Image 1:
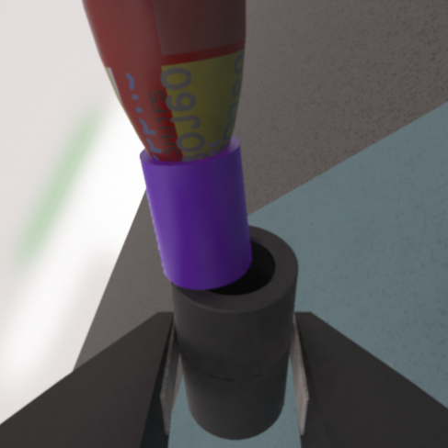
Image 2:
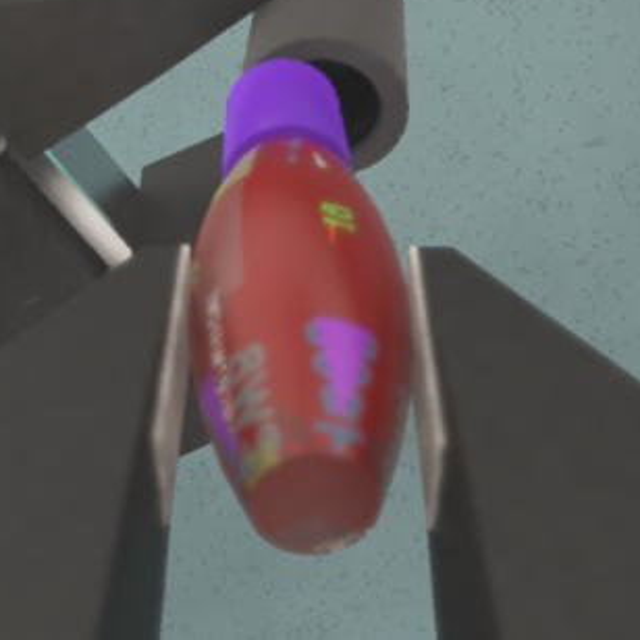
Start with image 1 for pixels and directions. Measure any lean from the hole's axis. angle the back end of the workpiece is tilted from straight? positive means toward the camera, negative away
-11°
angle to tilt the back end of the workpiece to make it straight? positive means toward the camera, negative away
+11°
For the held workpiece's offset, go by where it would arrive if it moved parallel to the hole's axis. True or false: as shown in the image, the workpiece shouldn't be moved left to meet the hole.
True
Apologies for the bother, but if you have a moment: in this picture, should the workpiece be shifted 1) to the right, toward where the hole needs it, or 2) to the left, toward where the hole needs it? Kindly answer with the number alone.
1
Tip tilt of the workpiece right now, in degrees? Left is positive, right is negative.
-5°
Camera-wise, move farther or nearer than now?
Farther
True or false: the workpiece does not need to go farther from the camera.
False
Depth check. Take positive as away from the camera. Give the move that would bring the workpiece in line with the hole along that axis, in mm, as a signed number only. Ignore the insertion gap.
+3.5
